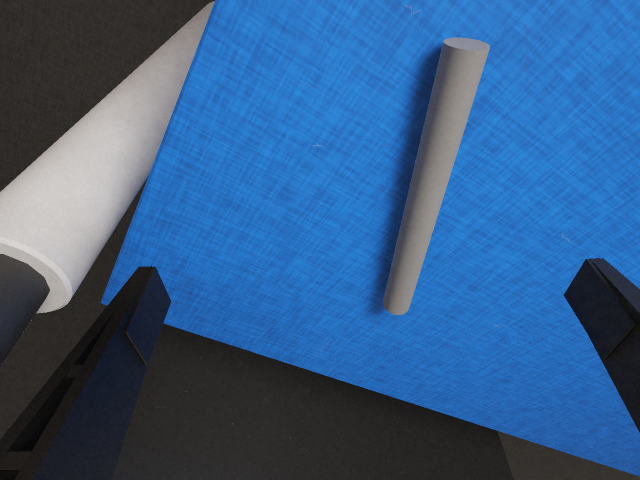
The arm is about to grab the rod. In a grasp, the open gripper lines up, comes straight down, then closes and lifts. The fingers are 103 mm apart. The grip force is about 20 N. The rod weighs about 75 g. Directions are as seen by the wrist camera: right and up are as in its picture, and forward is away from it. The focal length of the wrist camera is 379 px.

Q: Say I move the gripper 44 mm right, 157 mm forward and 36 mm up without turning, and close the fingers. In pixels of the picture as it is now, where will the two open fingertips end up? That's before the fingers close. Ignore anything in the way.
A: [327, 203] and [482, 200]

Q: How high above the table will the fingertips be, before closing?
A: 13 mm

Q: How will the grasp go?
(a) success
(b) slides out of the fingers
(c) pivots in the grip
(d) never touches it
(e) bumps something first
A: a

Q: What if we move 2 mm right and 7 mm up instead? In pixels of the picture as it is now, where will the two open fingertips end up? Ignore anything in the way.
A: [170, 256] and [579, 248]

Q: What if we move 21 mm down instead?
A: [164, 367] and [573, 362]

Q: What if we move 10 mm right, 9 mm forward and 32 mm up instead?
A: [214, 166] and [588, 157]

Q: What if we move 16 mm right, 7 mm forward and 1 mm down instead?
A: [231, 284] and [614, 277]

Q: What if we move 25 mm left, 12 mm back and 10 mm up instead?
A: [29, 247] and [493, 238]

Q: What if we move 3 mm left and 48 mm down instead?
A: [150, 474] and [559, 471]
